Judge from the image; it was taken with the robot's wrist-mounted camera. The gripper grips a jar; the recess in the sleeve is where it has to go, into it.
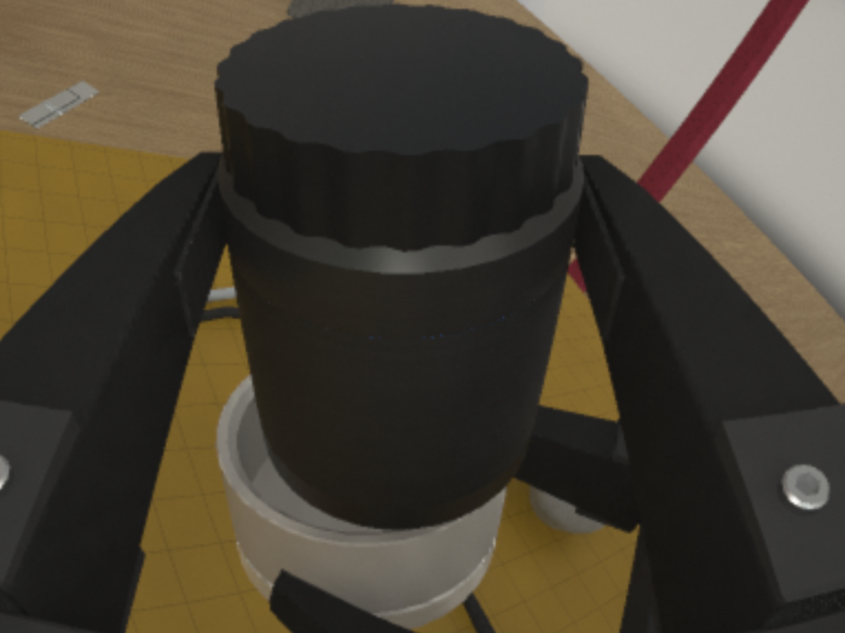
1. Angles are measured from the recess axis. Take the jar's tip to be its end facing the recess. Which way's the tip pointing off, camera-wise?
Away from the camera.
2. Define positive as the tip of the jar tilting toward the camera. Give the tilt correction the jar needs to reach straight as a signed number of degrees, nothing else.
7.6
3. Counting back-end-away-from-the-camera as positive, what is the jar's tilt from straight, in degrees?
-7.6 degrees
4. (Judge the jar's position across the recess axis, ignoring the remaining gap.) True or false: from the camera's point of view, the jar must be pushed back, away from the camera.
True
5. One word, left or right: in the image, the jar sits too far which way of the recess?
right
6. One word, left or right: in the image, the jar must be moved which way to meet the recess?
left
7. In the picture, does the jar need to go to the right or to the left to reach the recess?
It needs to go to the left.
